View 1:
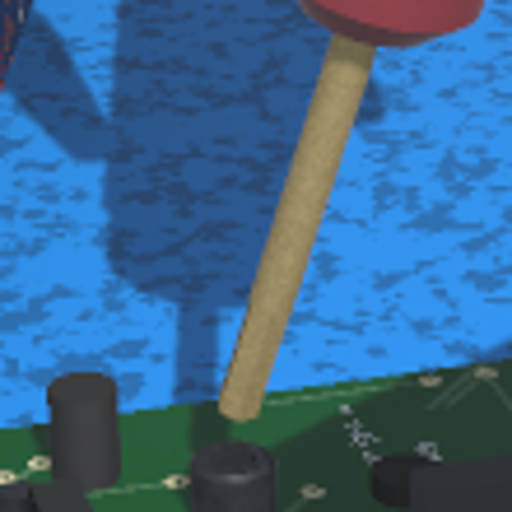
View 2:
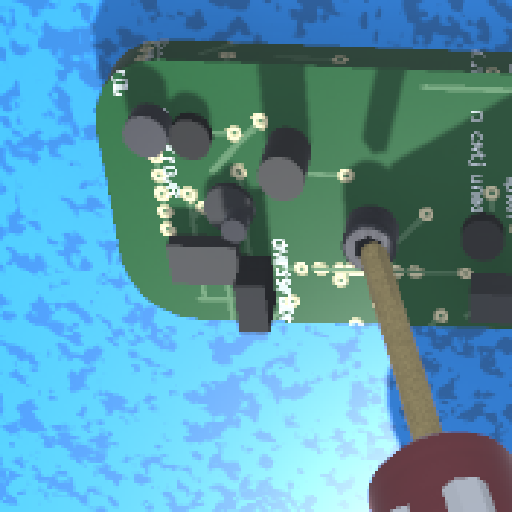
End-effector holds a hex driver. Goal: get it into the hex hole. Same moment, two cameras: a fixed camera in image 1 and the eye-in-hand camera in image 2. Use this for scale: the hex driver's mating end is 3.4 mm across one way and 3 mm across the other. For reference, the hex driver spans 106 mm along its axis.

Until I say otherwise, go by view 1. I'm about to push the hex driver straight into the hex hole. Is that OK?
No. Swing the hex driver's tail end 17° left and 6° away from the camera, pivoting on its tip. Twist it 12° counterclockwise, as seen from its tail end. Shift the hex driver 0.0016 m towards the camera. Then push it straight in.
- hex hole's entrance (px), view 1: x=232, y=457
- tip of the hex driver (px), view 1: x=236, y=411
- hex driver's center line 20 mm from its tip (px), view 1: x=307, y=190
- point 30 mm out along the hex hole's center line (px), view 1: x=220, y=93
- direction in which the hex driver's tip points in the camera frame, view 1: [-0.26, 0.85, 0.46]
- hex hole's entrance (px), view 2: x=369, y=249
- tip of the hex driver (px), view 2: x=372, y=252
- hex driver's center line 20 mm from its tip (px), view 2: x=407, y=366
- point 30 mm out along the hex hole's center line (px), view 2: x=347, y=390
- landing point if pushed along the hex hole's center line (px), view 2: x=374, y=239
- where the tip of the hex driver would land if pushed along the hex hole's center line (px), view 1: x=237, y=448
